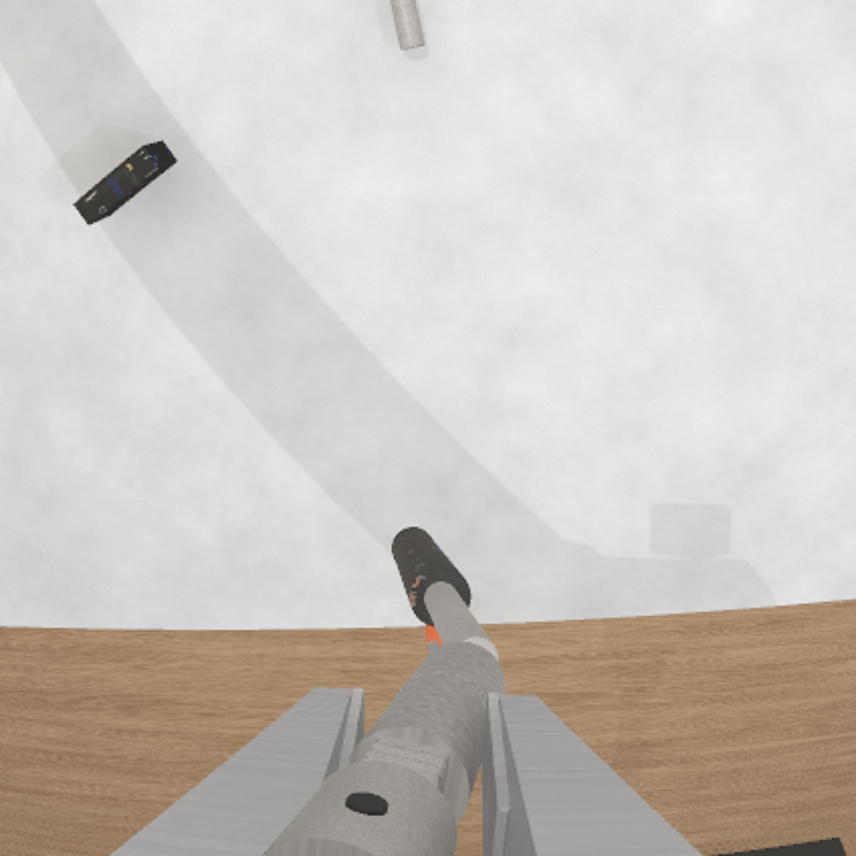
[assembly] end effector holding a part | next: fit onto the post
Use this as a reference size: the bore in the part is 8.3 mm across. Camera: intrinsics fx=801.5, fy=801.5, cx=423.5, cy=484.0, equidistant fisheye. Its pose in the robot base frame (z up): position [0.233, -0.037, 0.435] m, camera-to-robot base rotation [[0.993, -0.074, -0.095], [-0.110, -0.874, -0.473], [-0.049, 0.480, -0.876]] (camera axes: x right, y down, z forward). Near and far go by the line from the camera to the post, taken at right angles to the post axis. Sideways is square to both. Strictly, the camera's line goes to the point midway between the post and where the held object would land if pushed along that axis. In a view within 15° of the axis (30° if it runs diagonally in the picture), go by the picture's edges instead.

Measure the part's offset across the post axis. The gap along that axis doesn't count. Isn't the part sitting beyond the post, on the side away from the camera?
No

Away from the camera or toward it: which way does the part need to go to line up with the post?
away

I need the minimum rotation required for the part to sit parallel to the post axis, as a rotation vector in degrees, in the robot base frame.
[3, 13, -7]

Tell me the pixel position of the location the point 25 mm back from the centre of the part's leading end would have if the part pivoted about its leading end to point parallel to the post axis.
(488, 745)

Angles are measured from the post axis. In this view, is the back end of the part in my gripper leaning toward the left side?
Yes

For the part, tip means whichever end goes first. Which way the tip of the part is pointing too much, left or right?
It points too much to the right.

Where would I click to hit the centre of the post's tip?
(476, 660)

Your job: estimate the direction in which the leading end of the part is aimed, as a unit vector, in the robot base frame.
[0.09, -0.47, -0.88]

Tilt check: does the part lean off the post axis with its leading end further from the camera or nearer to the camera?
further

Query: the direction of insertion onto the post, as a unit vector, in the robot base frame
[-0.17, -0.42, -0.89]

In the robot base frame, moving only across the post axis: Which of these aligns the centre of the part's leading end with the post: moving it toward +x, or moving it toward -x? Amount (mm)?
4.3 mm +x

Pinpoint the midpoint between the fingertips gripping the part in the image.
(424, 729)

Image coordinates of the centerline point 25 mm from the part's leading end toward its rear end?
(431, 739)

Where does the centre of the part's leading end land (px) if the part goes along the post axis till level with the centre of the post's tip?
(449, 657)

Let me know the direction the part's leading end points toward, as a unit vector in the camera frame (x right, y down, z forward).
[0.18, -0.02, 0.98]

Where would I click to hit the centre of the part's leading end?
(461, 683)
